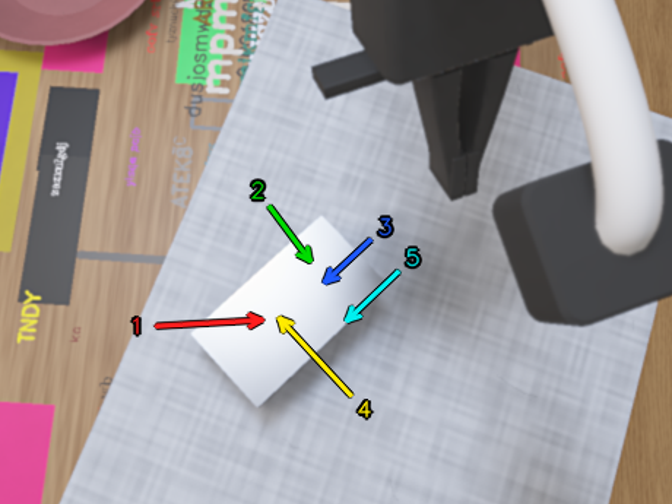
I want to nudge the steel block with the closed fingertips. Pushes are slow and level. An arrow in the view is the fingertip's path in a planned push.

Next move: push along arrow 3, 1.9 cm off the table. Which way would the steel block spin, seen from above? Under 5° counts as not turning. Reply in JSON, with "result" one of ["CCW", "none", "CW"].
{"result": "none"}
